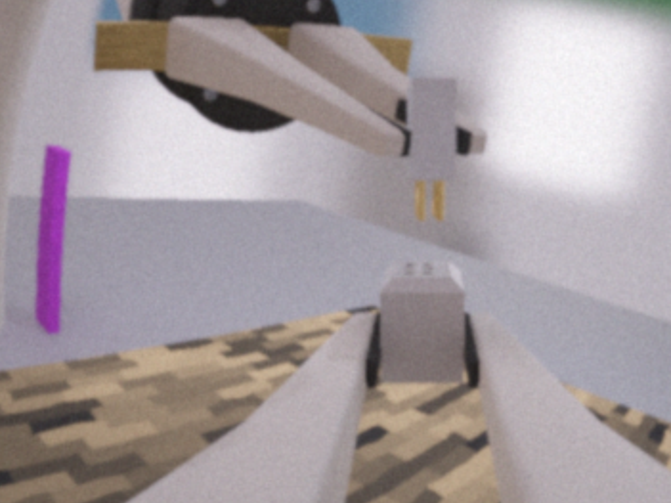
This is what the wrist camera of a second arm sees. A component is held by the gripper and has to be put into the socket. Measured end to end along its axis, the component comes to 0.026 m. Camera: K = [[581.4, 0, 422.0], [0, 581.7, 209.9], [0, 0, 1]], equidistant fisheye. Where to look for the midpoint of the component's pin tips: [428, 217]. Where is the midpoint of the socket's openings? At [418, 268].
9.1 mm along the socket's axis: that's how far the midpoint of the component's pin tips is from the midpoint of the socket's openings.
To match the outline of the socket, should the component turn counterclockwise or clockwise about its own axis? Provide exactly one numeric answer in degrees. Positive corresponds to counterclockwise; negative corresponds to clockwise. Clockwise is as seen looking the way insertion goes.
-5

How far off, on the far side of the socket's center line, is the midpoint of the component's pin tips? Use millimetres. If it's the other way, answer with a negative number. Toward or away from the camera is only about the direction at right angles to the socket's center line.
4

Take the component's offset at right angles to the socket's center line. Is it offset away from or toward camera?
Away

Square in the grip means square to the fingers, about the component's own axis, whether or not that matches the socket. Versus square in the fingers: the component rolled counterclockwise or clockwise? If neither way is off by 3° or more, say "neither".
clockwise

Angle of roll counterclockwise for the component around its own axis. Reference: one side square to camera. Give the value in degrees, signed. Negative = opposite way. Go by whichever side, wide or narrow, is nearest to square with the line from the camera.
6

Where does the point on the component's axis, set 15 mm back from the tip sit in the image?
[430, 138]

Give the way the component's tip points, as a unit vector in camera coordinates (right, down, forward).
[-0.02, 0.99, 0.14]

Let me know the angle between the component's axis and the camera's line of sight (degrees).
81

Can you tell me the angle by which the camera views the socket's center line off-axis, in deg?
76

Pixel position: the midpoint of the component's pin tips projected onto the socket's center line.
[418, 220]

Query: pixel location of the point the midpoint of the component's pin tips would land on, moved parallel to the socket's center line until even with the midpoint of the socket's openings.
[428, 263]
